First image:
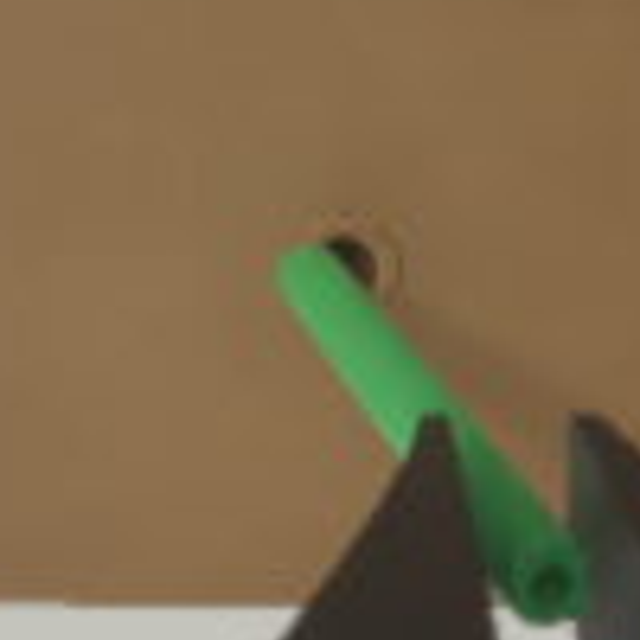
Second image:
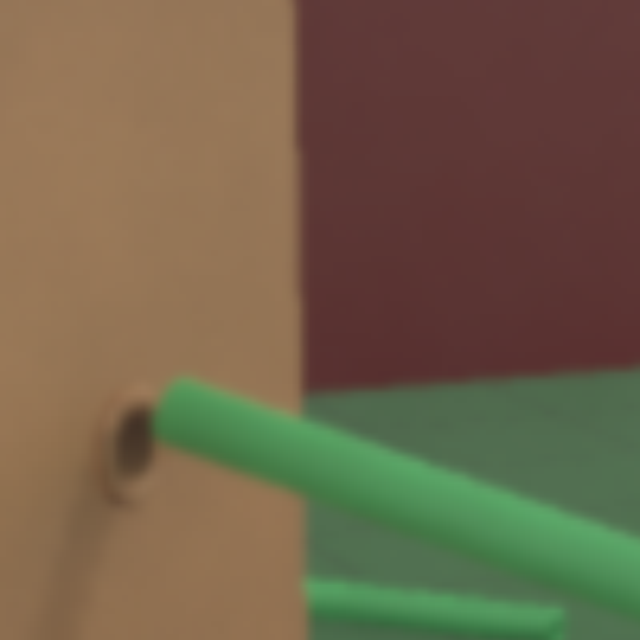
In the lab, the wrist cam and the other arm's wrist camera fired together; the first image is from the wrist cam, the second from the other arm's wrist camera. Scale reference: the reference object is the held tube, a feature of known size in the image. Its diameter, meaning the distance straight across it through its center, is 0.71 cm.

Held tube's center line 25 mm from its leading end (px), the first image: [361, 342]
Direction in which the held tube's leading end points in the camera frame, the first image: [-0.23, -0.30, 0.93]
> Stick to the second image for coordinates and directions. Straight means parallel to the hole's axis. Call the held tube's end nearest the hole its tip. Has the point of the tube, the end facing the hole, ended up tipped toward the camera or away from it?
Toward the camera
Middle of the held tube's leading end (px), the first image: [309, 275]
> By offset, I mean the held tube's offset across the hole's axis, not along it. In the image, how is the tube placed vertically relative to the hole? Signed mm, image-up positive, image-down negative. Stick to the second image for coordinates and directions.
+4.0 mm
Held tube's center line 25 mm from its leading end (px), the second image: [386, 489]
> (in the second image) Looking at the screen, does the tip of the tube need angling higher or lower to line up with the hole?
Lower
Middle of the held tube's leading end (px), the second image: [174, 411]
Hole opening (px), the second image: [140, 448]
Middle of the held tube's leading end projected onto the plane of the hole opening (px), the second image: [142, 408]
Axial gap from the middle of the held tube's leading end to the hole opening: 3.9 mm
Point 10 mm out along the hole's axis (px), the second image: [222, 457]
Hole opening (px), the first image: [345, 271]
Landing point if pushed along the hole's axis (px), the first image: [310, 265]
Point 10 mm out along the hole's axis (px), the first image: [345, 298]
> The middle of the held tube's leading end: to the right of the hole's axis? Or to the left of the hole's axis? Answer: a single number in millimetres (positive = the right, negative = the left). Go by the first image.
-4.0
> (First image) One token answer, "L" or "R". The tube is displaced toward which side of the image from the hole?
L
